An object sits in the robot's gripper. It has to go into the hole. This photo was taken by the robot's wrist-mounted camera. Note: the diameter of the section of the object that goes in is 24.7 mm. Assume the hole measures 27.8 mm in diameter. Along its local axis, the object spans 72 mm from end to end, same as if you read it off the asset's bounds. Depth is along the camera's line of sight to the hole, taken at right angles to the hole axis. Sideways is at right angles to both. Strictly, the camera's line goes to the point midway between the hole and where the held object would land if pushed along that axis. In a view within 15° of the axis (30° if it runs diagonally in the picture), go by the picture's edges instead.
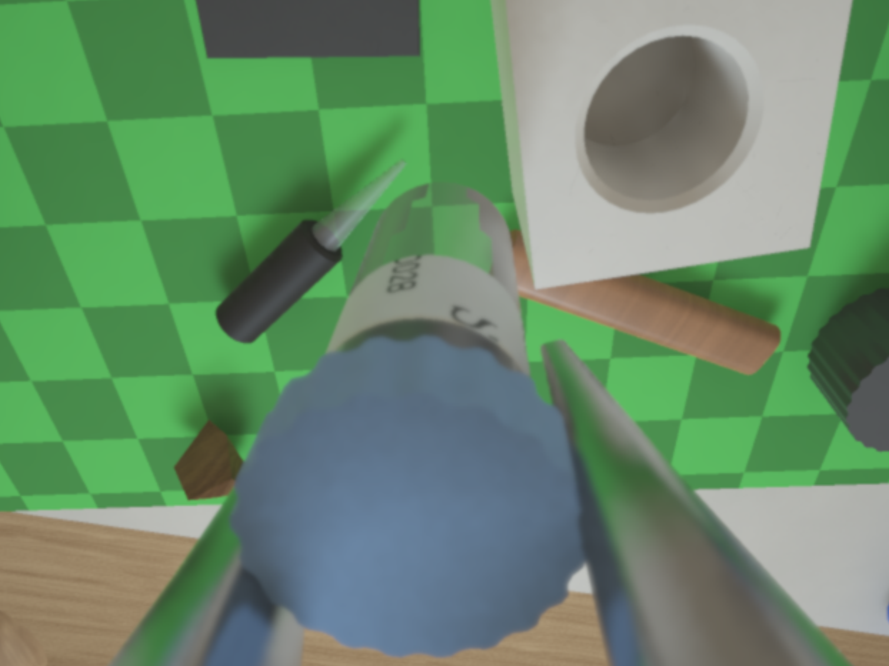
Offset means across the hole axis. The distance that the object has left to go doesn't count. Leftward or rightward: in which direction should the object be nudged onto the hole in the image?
Rightward
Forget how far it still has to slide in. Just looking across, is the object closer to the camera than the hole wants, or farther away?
farther away
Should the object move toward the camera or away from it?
toward
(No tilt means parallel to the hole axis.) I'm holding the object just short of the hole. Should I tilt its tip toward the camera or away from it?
Toward the camera.
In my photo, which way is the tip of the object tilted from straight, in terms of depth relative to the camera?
Away from the camera
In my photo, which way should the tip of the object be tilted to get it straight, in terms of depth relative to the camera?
Toward the camera
